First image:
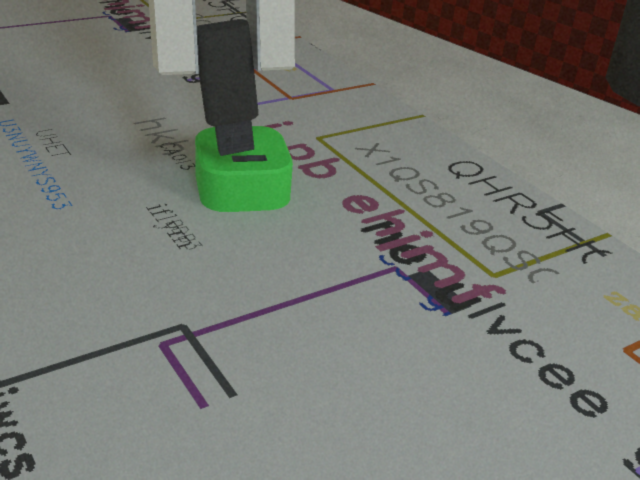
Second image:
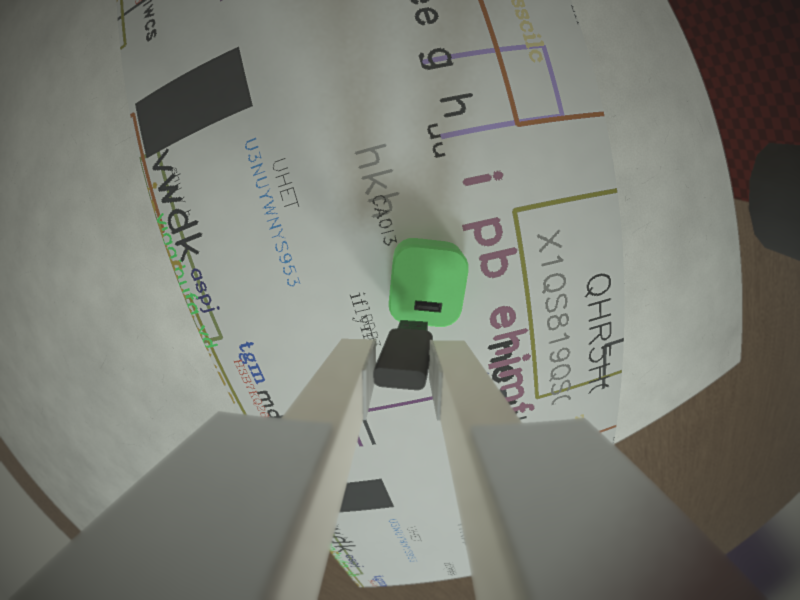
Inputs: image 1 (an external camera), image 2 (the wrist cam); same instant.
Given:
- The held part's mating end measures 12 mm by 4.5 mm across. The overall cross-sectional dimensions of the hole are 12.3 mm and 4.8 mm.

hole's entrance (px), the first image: [249, 158]
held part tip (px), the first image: [236, 150]
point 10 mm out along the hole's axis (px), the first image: [250, 132]
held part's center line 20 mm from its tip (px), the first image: [229, 96]
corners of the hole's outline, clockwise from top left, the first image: [231, 155], [265, 154], [267, 161], [233, 162]
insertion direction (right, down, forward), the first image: [-0.08, 0.83, 0.55]
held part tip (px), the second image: [414, 325]
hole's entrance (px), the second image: [428, 306]
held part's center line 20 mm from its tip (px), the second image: [408, 346]
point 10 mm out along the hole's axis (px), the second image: [429, 315]
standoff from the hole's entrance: 6.8 mm
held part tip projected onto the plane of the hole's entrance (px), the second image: [413, 318]
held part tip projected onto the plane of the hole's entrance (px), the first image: [235, 167]
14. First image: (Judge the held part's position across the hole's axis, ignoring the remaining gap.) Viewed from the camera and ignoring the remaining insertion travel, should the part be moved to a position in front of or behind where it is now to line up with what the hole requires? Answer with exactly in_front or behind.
behind
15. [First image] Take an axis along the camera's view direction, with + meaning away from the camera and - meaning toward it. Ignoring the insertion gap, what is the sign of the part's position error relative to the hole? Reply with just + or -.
-
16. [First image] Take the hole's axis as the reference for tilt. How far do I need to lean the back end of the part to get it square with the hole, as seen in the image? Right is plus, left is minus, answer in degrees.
7.6°
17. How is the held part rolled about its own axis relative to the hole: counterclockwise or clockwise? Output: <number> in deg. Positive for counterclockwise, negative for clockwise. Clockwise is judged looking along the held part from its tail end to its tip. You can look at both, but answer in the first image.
+5.1
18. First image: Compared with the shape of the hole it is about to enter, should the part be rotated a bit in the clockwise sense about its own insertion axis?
Yes
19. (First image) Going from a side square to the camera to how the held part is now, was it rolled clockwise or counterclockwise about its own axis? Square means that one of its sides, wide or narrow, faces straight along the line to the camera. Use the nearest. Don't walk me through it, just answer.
counterclockwise
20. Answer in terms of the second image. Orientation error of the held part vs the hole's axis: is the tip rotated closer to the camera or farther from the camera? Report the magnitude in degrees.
1.9 degrees farther
